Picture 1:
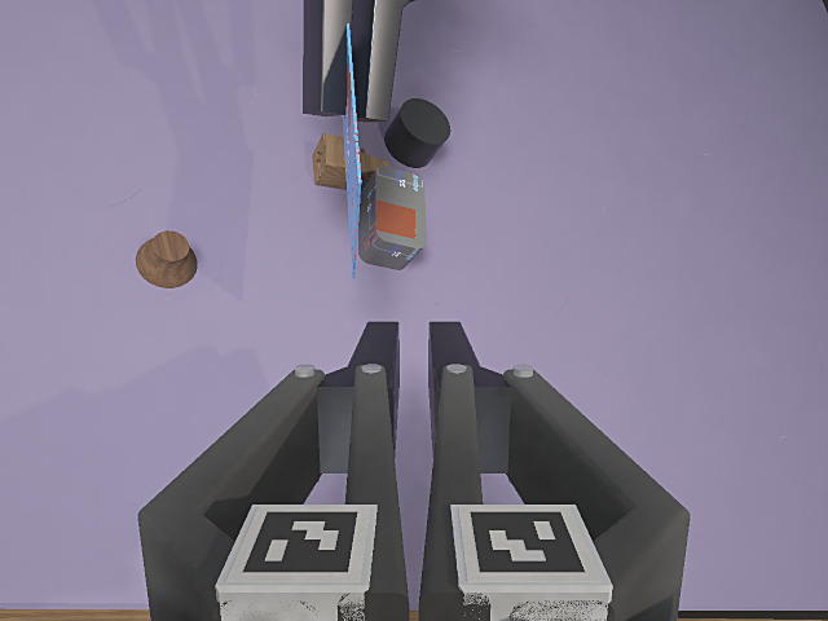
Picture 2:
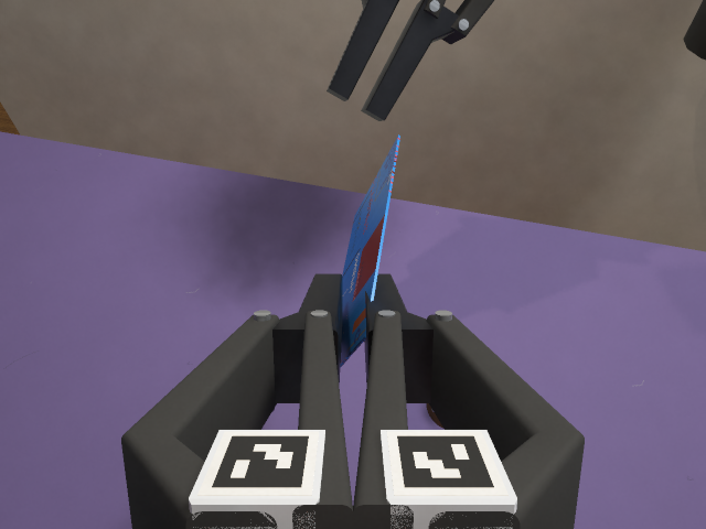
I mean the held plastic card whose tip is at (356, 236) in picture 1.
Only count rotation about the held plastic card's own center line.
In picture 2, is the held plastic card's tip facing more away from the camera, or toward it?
away

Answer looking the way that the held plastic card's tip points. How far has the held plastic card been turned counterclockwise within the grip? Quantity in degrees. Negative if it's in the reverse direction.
-18
